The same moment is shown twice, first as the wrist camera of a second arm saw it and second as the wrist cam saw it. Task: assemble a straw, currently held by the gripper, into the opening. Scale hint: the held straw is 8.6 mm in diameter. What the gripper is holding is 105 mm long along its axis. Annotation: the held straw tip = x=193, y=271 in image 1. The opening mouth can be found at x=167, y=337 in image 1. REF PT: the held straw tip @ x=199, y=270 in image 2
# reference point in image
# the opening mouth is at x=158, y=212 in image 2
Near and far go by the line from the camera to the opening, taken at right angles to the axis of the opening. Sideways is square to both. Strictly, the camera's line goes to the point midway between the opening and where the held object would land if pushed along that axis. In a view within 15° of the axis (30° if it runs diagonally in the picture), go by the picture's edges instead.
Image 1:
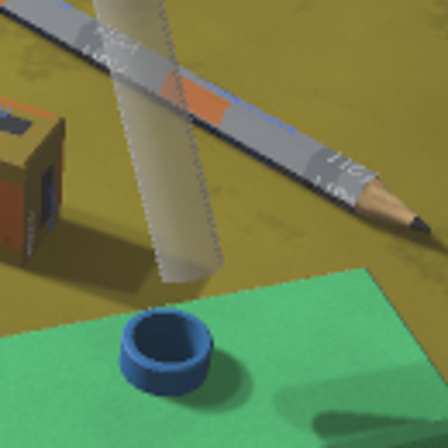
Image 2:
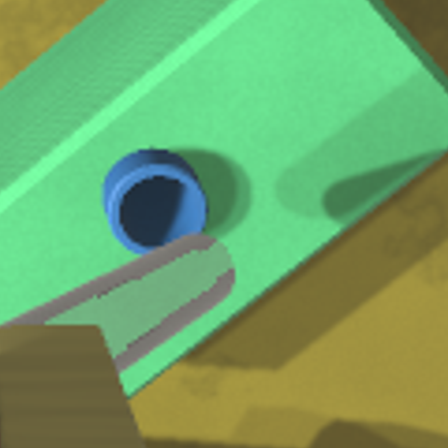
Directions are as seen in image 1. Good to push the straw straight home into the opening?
No. Swing the straw's rear end 21° right and 25° closer to the camera, pivoting on its tip. Move the straw 2 mm left and 1 mm farther from the camera. Then guide it straight in.
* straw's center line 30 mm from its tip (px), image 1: x=140, y=50
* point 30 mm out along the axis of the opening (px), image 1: x=190, y=169
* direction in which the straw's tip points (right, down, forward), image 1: [0.25, 0.92, 0.31]
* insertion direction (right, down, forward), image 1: [-0.05, 0.69, 0.72]
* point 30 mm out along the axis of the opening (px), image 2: x=208, y=338
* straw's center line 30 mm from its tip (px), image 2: x=122, y=315
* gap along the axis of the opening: 14 mm
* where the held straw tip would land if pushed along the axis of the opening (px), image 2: x=176, y=216
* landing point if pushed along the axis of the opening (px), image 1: x=182, y=345

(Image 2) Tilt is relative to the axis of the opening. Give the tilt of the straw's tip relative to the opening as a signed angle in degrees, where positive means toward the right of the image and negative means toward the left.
+18°

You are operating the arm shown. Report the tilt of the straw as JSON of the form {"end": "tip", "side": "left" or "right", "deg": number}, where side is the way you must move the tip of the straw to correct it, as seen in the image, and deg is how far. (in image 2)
{"end": "tip", "side": "left", "deg": 18}

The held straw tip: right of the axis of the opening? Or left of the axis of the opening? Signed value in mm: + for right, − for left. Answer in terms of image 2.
2

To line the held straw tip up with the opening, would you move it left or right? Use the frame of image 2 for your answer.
left
